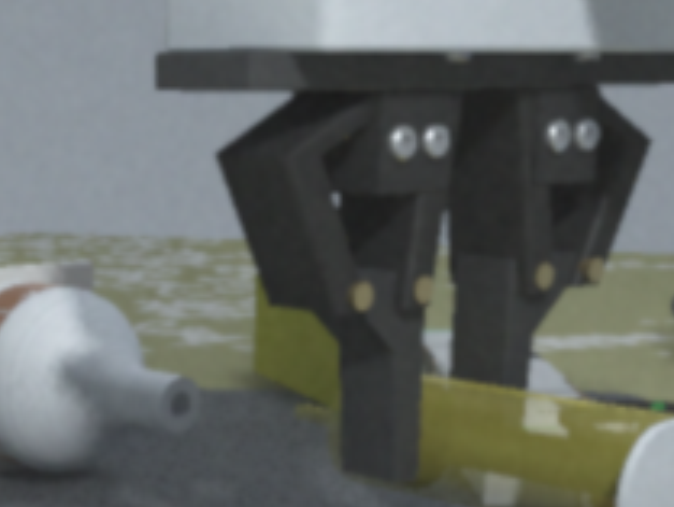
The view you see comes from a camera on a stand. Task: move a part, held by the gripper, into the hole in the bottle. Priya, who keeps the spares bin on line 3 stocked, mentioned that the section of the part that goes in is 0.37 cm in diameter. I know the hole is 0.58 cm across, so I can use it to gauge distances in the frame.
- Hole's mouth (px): (180, 404)
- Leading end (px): (299, 411)
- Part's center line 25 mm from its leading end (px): (401, 431)
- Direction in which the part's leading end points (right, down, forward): [-0.65, -0.19, 0.73]
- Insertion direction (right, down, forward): [-0.62, -0.19, 0.76]
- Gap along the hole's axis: 37.1 mm
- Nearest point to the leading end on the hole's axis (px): (308, 431)
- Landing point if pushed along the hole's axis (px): (171, 386)

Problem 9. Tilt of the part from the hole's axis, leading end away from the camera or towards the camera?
Towards

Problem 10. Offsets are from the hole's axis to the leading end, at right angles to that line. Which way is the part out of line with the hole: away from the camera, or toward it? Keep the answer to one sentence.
It is out of line toward the camera.

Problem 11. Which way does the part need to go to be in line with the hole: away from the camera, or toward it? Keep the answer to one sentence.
It needs to go away from the camera.
